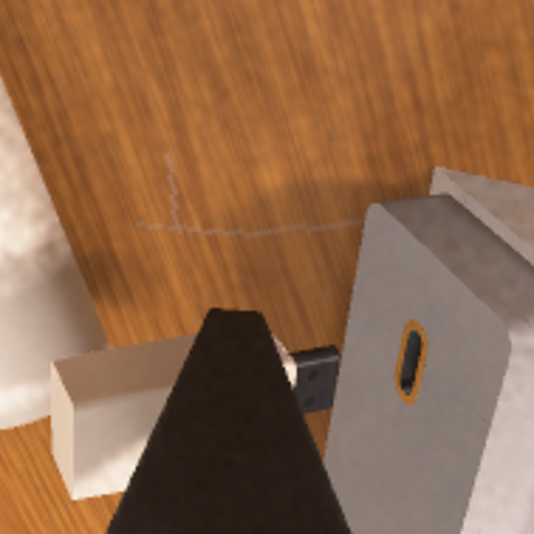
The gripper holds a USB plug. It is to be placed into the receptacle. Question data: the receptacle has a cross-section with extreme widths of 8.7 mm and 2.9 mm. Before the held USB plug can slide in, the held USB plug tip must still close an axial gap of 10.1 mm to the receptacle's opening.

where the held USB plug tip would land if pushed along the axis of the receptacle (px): (410, 361)
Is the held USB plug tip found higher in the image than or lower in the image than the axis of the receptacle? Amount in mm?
higher, 0.2 mm
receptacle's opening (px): (410, 362)
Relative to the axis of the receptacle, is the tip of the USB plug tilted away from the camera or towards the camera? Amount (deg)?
away, 0.2°
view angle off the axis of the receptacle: 59.7°
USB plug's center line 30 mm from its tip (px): (66, 430)
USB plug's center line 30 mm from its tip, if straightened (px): (66, 430)
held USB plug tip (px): (332, 376)
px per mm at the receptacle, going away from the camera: 4.5
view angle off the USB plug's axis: 63.7°
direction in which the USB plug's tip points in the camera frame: [0.90, -0.15, 0.40]
